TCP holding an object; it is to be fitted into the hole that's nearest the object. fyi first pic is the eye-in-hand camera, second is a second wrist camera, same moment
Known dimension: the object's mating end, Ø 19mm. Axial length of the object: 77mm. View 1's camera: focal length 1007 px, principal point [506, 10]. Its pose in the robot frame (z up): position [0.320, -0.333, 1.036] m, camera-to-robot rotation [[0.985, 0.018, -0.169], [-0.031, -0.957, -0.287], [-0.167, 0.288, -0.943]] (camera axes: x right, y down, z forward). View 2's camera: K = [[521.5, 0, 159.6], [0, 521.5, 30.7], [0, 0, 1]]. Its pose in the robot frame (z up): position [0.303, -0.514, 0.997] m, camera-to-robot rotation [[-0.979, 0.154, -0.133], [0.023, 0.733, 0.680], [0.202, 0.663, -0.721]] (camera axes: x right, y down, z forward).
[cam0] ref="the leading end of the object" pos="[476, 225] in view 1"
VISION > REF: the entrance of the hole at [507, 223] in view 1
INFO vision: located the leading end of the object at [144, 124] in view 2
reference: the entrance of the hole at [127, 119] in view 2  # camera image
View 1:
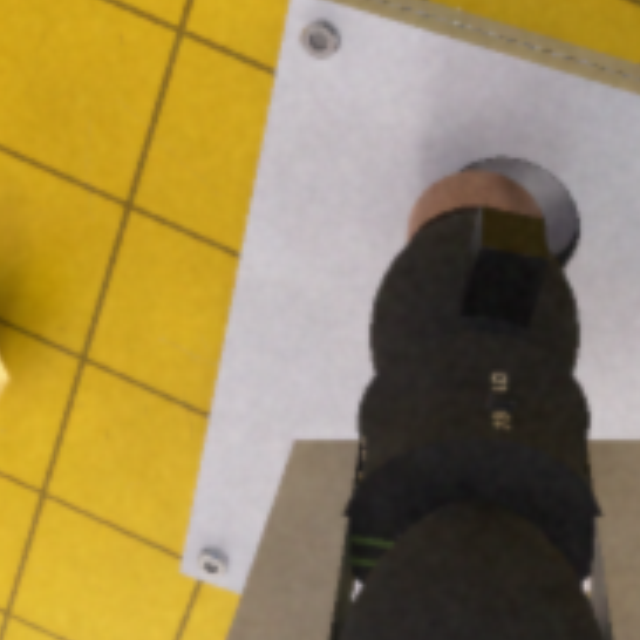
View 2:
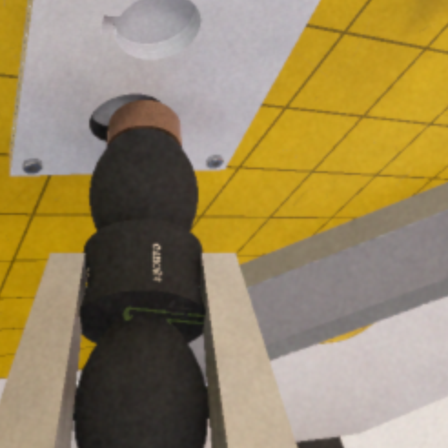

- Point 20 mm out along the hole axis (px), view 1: [480, 303]
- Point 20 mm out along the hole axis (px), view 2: [141, 186]
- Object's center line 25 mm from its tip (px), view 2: [143, 206]
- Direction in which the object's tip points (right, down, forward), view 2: [-0.02, -0.60, 0.80]
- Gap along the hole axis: 2.1 mm
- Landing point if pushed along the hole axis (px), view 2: [143, 118]
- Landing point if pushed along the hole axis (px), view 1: [478, 218]

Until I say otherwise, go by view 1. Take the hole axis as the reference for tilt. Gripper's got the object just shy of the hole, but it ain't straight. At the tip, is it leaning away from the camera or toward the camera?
Toward

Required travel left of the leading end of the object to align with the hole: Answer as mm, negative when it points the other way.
-4.0

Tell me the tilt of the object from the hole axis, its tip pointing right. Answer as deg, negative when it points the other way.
-12

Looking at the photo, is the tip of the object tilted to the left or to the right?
To the left.

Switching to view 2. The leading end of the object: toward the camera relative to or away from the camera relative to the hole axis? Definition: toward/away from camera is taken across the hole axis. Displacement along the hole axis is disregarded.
Away

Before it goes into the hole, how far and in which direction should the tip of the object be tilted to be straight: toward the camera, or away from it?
7° toward the camera

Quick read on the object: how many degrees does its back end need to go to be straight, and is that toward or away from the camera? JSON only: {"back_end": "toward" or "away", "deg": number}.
{"back_end": "away", "deg": 7}

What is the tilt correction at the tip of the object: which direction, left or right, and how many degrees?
Left, 10°

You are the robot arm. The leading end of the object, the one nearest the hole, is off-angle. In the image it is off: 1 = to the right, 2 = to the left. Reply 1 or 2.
1
